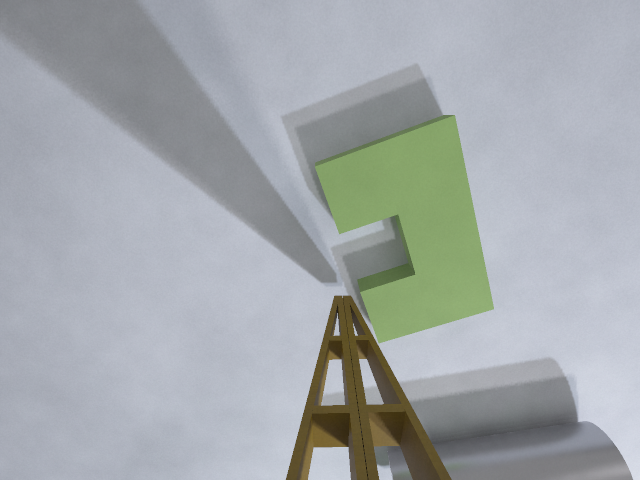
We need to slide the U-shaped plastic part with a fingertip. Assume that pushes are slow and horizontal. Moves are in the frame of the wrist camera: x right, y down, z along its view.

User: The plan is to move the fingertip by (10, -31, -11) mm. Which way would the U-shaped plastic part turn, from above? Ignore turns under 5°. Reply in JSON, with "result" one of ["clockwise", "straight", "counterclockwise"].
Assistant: {"result": "straight"}

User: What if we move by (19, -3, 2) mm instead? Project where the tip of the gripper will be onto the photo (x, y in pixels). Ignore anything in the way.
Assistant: (383, 292)
